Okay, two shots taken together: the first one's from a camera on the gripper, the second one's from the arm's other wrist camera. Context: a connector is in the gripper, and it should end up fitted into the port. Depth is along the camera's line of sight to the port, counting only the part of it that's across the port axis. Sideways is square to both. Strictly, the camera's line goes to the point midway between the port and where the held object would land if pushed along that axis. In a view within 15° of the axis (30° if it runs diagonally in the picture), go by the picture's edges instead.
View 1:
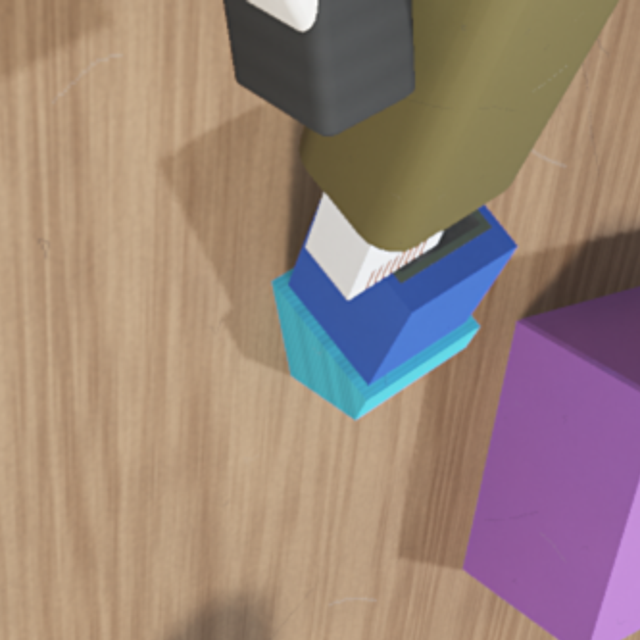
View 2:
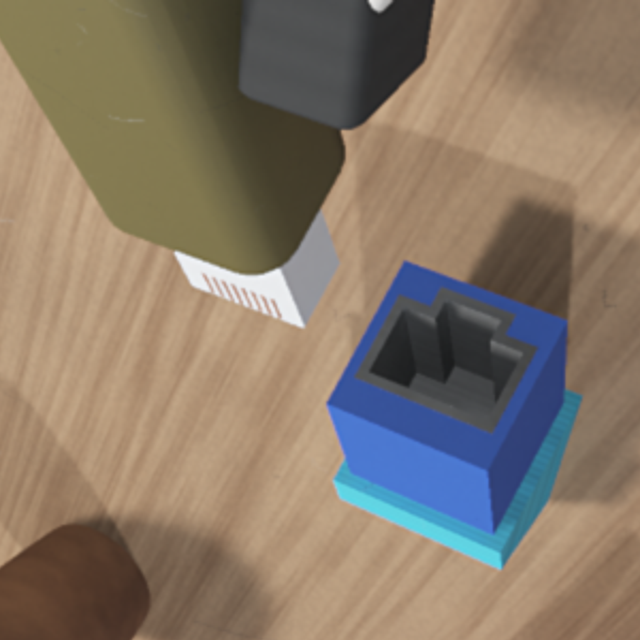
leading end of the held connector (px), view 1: (371, 247)
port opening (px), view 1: (421, 223)
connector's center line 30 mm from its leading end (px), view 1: (456, 52)
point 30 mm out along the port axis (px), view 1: (516, 46)
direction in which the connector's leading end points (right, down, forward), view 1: [-0.28, 0.26, 0.92]
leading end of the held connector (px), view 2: (265, 276)
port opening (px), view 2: (444, 362)
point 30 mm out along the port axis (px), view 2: (419, 190)
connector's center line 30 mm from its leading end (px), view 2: (170, 60)
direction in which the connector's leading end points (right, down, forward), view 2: [0.30, 0.26, 0.92]
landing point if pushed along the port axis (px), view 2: (289, 338)
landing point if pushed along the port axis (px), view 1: (341, 308)

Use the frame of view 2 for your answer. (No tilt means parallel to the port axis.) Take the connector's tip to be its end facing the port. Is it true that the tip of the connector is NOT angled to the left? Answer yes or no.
yes

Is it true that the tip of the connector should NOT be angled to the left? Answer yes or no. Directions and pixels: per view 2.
no

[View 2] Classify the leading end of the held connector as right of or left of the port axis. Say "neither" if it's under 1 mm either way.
left

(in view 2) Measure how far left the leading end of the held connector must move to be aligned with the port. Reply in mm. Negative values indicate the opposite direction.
-13.5

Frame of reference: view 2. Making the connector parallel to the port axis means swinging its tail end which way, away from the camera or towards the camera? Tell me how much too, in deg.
towards, 2°

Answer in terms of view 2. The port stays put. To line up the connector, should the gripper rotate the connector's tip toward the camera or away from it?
Rotate the tip 2° away from the camera.

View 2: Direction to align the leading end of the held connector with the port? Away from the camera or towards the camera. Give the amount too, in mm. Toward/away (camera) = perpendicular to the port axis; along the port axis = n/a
towards, 7.1 mm

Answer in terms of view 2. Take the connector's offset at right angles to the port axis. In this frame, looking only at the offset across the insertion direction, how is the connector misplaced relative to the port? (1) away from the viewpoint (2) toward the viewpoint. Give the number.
1

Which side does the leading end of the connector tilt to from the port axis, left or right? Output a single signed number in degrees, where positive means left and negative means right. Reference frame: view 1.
-1
